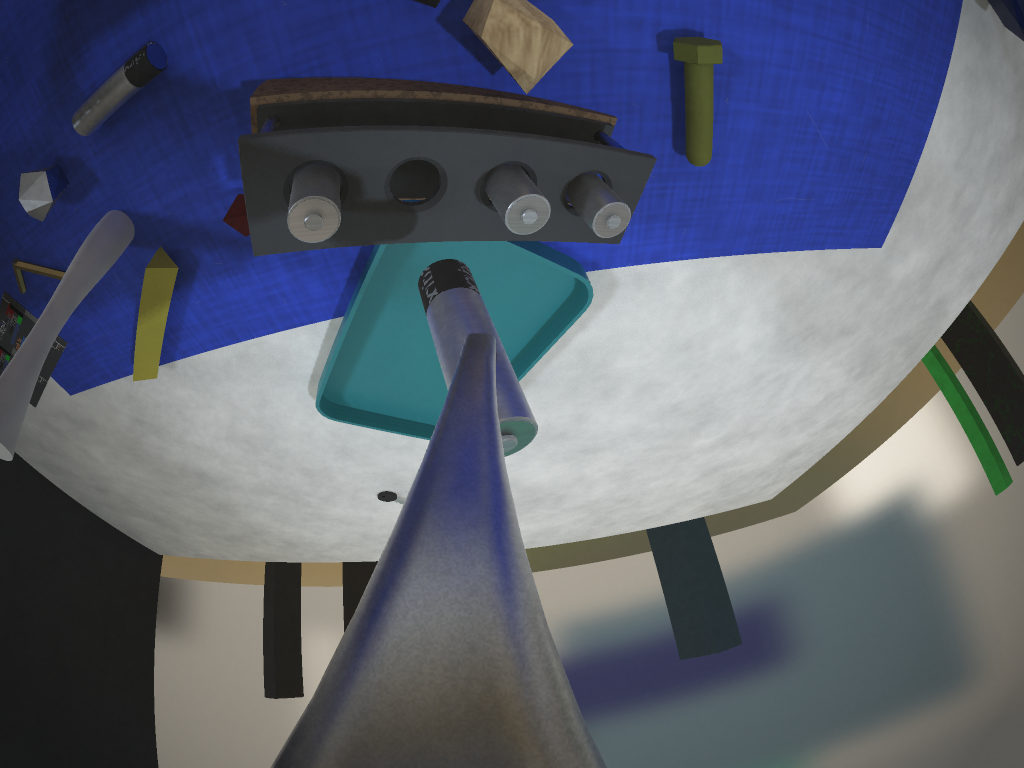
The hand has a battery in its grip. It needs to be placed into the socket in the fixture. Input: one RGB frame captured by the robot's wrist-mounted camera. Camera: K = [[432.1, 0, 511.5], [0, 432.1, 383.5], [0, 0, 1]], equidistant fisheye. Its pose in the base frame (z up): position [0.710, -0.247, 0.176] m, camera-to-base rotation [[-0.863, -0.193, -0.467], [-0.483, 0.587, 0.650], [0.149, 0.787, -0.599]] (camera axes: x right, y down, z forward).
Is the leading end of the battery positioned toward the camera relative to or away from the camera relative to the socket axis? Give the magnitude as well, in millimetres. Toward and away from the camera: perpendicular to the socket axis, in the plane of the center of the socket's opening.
away, 11.9 mm
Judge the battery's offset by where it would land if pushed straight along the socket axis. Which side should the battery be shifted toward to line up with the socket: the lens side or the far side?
the lens side
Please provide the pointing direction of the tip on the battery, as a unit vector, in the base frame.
[0.15, 0.09, -0.98]
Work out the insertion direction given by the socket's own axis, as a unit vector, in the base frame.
[0.17, 0.05, -0.98]
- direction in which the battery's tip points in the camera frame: [-0.32, -0.75, 0.58]
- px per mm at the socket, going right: 3.4
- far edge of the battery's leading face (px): (451, 299)
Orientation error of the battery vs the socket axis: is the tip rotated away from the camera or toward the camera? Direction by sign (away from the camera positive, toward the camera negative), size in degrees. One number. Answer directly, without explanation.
+2
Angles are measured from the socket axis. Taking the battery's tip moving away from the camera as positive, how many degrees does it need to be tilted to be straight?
-2°
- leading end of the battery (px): (444, 280)
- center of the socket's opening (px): (416, 185)
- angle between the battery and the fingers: 20°
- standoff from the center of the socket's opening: 32.9 mm
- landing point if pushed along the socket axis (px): (422, 217)
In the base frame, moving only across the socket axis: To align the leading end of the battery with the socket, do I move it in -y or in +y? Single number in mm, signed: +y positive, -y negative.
-10.1
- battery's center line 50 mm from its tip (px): (503, 441)
